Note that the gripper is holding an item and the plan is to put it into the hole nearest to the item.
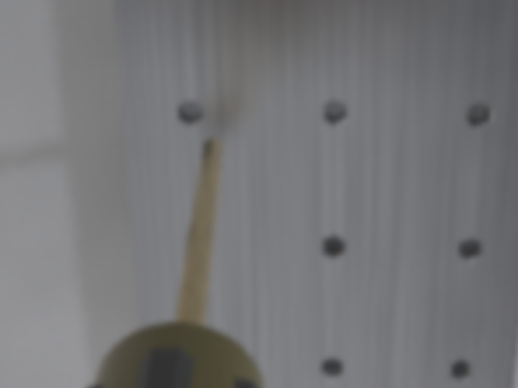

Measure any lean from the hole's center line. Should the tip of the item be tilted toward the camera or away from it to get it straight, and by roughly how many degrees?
Toward the camera, 3°
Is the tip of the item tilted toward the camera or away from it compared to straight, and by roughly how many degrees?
Away from the camera, 3°
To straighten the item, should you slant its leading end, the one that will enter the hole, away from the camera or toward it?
toward
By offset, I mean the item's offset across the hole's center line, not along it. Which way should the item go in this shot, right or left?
It should go left.
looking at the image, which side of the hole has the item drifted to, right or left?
right
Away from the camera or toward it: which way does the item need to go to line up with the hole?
toward
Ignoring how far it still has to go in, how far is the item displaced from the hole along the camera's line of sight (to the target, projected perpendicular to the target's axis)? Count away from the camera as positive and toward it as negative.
+2.4 mm
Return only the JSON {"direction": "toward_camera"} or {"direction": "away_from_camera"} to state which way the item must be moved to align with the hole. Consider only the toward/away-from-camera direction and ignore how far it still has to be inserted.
{"direction": "toward_camera"}
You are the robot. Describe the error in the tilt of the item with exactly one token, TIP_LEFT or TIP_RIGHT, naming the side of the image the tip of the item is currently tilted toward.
TIP_LEFT
